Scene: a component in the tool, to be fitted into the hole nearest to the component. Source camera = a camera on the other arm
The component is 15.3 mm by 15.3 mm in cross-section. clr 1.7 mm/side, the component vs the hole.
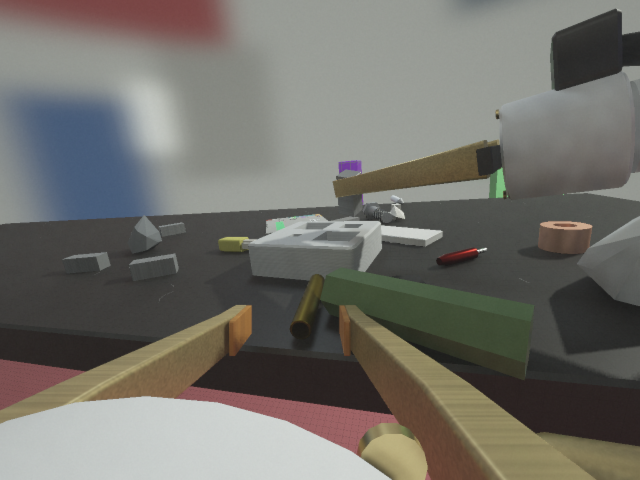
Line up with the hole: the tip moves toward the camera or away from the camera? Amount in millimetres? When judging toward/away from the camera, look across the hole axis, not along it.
Can't tell exactly from this view: somewhere between 3.0 mm away and 23.0 mm away. A closer look or another angle would help.
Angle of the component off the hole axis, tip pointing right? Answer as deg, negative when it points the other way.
-1
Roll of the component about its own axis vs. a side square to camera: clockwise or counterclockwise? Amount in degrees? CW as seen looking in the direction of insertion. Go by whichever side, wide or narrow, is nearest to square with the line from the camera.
Clockwise, 31°
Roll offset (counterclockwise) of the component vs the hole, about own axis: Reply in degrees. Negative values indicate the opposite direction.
-13
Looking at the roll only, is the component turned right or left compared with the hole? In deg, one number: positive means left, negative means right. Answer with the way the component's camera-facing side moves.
+13
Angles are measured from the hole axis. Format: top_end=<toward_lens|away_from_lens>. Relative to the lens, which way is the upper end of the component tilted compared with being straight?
top_end=toward_lens
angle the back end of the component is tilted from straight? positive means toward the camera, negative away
+20°
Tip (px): (350, 211)
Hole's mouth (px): (351, 225)
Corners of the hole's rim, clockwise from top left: (338, 227), (345, 223), (363, 223), (358, 228)
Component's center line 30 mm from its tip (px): (349, 180)
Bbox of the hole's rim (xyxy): [338, 223, 363, 228]
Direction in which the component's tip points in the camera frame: [0.11, 0.82, 0.56]
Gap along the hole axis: 15.1 mm
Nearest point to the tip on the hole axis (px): (350, 209)
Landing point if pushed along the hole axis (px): (351, 228)
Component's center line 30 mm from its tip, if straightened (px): (348, 177)
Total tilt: 20°
